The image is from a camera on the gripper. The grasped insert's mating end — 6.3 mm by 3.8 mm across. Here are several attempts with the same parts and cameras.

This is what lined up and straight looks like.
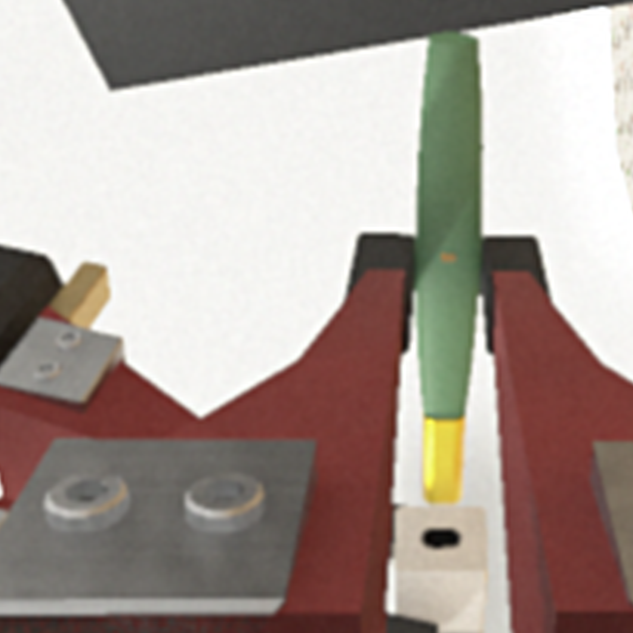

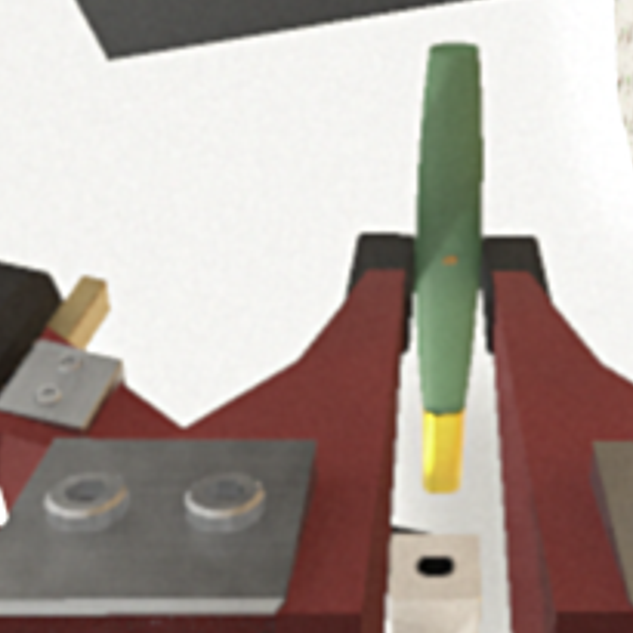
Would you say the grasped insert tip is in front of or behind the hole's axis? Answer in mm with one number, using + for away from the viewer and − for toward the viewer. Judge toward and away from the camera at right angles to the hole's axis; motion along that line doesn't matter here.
3.4
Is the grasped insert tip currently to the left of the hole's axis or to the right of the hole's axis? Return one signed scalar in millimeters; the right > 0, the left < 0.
0.7
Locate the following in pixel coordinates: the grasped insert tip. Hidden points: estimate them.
[441, 484]
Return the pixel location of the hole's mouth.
[435, 565]
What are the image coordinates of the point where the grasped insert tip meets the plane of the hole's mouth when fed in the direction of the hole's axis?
[440, 547]
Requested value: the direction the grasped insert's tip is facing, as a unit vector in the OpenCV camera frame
[-0.06, 0.73, 0.68]

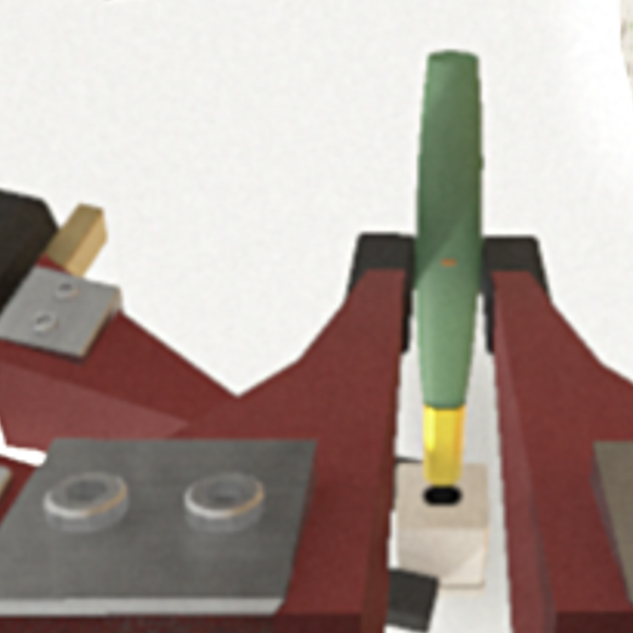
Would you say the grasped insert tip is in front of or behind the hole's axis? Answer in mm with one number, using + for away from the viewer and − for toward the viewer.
0.1
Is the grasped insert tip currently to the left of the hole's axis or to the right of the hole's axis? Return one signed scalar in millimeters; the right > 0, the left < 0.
-0.1
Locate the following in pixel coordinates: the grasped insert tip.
[442, 474]
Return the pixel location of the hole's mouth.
[442, 495]
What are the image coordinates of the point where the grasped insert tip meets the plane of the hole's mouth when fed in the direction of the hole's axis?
[442, 495]
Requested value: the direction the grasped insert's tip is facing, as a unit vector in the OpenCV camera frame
[-0.06, 0.70, 0.71]

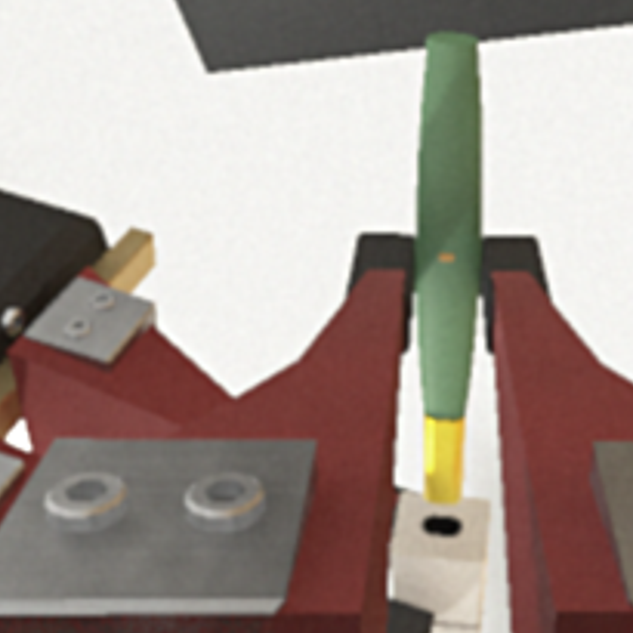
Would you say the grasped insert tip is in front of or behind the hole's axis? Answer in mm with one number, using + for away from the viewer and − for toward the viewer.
0.0
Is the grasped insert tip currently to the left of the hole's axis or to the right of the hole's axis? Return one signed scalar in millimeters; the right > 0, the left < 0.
0.0
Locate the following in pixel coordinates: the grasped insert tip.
[442, 495]
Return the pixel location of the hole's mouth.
[442, 525]
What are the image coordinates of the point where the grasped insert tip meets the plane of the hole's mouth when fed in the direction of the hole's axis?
[442, 526]
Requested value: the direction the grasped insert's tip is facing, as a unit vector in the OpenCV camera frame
[-0.05, 0.76, 0.64]

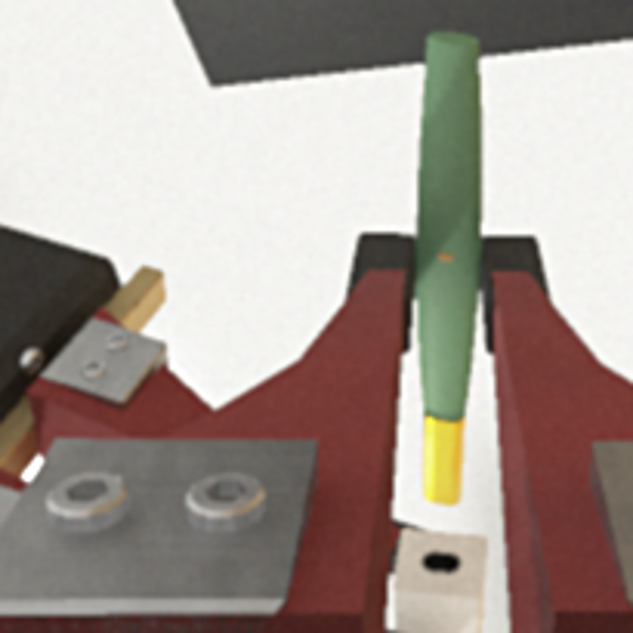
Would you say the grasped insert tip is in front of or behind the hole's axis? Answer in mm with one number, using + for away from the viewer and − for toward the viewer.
-1.6
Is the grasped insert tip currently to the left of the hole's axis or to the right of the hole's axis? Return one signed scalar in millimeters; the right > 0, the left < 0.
-0.1
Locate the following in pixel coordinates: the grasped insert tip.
[442, 495]
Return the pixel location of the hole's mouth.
[441, 562]
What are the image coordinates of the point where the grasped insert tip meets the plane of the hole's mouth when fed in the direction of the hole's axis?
[440, 570]
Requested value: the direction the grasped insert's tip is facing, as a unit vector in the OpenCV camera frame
[-0.05, 0.76, 0.64]

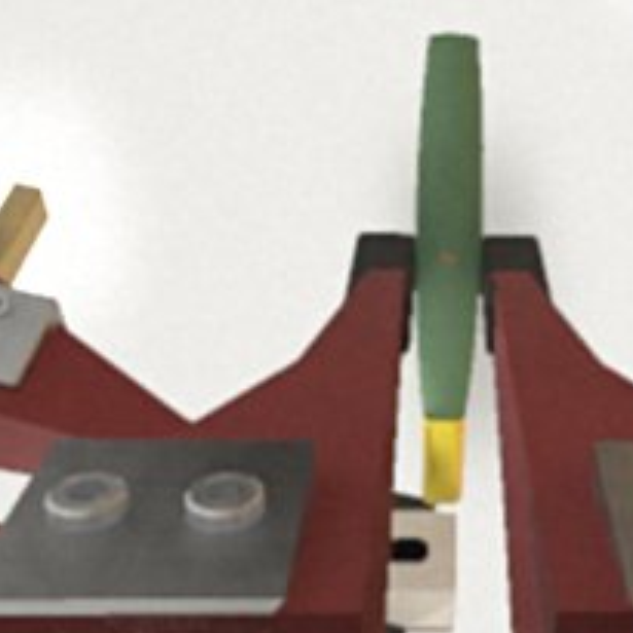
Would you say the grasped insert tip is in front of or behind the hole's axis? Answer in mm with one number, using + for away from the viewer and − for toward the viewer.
8.6
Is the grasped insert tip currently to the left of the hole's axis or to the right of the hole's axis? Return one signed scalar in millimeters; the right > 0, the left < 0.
5.1
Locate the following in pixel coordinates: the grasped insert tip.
[442, 495]
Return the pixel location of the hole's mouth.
[407, 550]
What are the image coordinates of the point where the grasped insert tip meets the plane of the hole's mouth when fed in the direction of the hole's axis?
[442, 497]
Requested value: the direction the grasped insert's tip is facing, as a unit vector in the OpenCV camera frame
[-0.05, 0.76, 0.64]

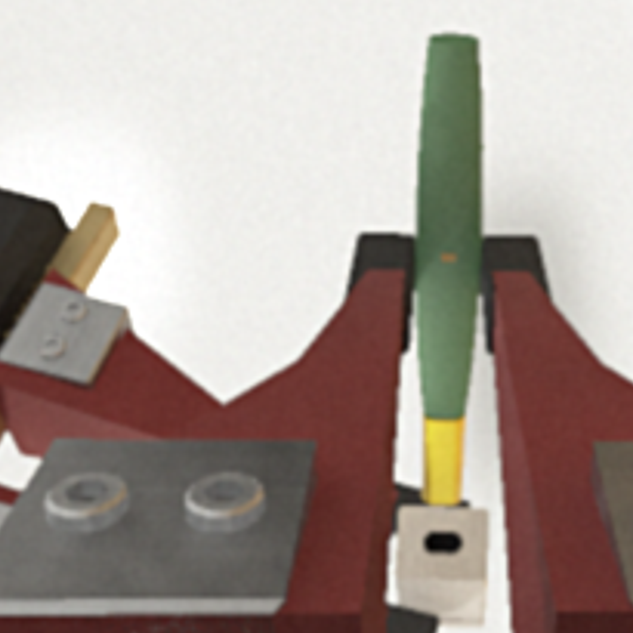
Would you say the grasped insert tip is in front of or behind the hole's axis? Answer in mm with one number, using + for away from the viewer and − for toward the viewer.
2.6
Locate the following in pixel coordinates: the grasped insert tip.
[442, 495]
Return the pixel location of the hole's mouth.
[442, 542]
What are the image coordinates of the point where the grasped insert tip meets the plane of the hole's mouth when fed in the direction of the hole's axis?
[442, 527]
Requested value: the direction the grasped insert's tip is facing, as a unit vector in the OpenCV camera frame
[-0.05, 0.76, 0.64]
